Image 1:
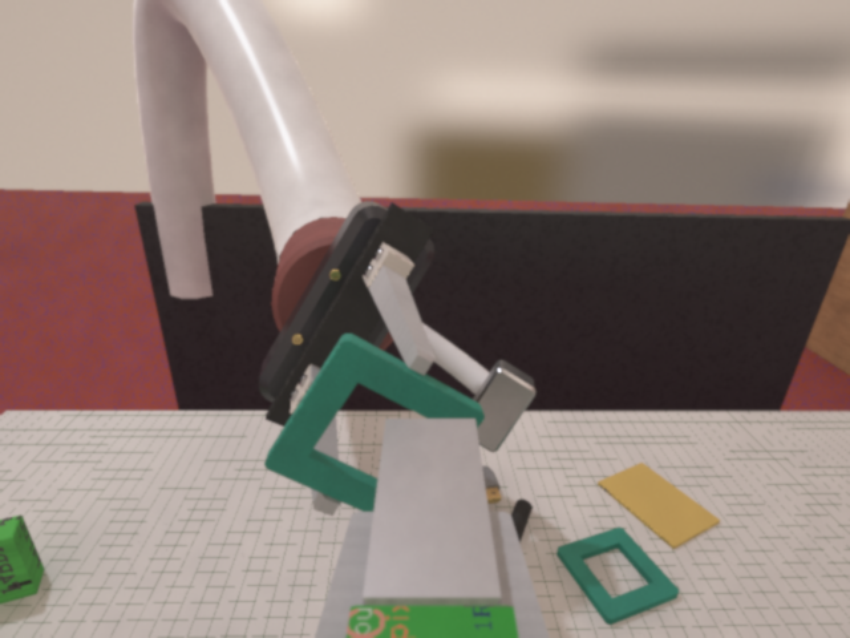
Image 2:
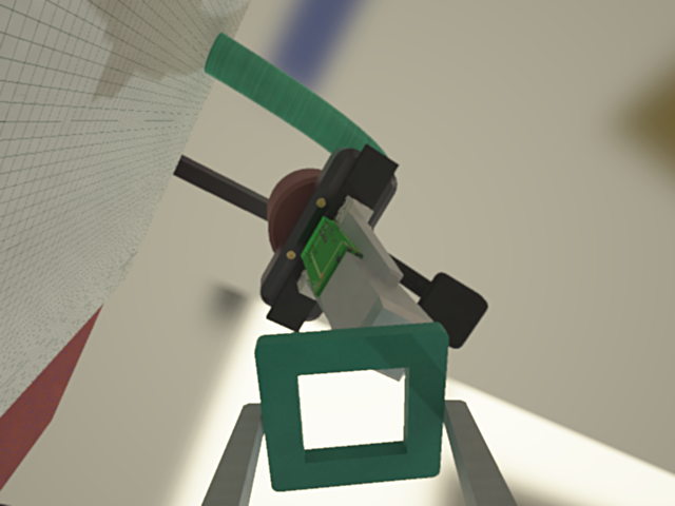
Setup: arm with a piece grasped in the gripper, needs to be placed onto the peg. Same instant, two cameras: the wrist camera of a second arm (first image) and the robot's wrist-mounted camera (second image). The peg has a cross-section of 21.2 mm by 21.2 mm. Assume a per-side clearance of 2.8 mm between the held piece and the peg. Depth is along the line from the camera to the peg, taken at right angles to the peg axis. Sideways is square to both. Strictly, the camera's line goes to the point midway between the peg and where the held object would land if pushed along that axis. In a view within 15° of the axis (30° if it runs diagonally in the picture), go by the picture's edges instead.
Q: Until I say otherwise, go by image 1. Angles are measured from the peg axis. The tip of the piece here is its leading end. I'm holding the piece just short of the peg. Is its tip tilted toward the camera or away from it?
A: Toward the camera.
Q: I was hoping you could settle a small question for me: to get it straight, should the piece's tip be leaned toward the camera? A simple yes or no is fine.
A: No
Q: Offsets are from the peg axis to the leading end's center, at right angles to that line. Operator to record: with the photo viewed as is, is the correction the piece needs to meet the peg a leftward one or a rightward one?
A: Rightward
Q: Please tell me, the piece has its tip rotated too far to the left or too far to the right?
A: Too far to the right.
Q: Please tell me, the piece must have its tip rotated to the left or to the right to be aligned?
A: To the left.
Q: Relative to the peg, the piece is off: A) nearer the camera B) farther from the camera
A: B
